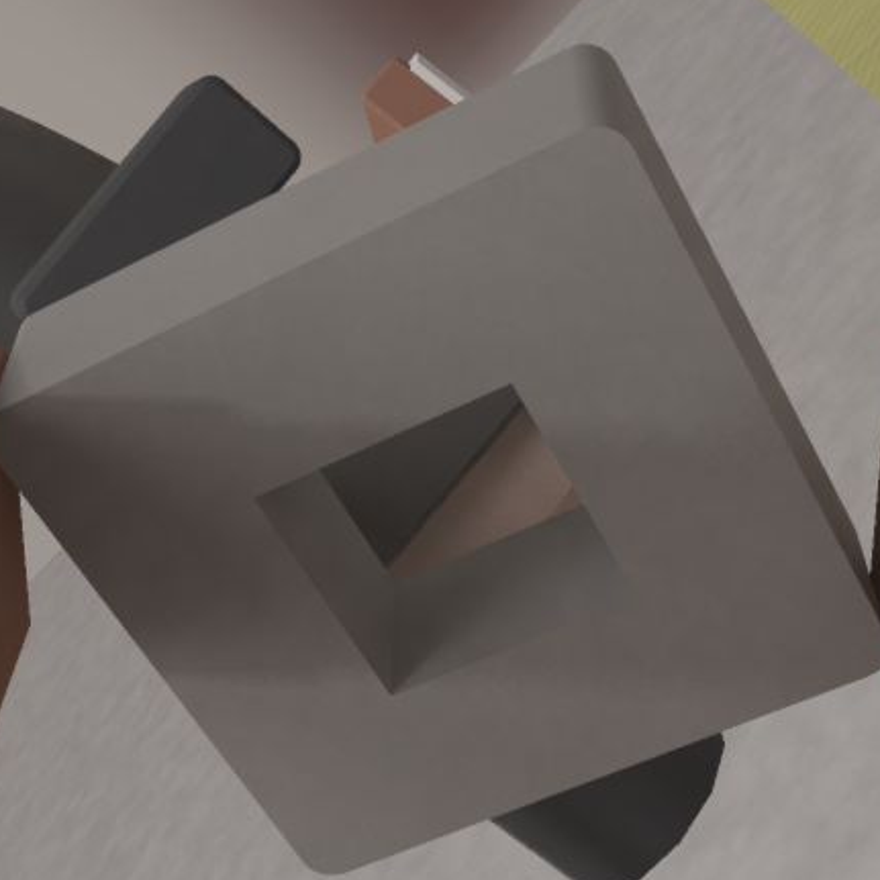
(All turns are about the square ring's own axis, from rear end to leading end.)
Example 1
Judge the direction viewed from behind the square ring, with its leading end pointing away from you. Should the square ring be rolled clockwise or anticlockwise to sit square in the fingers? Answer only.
Clockwise

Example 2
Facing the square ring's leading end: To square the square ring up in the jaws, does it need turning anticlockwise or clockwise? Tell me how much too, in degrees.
28 deg anticlockwise

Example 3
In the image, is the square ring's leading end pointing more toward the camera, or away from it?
Away

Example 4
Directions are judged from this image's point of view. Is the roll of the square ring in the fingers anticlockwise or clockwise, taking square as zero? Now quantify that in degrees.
28 deg anticlockwise

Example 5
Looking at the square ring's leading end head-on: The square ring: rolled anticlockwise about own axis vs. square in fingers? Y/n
No
